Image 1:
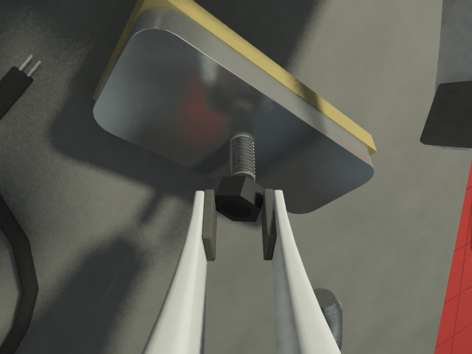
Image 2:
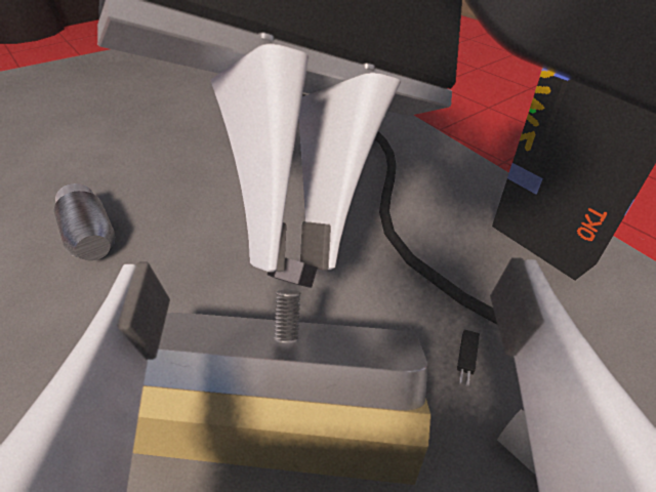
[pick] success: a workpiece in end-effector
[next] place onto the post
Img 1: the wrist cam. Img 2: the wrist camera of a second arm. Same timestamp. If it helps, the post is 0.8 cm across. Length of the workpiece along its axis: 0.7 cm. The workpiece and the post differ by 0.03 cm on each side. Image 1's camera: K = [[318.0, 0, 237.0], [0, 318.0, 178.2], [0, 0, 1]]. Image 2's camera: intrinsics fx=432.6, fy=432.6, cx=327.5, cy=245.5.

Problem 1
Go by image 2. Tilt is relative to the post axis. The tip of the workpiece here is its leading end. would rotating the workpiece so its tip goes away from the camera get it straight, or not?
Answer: yes
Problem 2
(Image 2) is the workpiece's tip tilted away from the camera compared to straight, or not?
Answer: no
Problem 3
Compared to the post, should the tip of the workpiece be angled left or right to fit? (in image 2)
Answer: Right.
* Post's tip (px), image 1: (242, 180)
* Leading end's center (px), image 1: (242, 189)
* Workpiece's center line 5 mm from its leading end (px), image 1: (237, 203)
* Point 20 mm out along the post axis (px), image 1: (243, 242)
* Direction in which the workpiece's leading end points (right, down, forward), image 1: [0.26, -0.77, 0.58]
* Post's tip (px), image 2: (288, 291)
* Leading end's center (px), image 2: (289, 281)
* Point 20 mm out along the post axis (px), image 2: (291, 228)
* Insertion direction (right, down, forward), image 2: [-0.05, 1.00, 0.08]
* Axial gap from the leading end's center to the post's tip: 3 mm
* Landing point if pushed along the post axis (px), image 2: (288, 291)
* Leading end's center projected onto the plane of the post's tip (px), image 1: (242, 180)
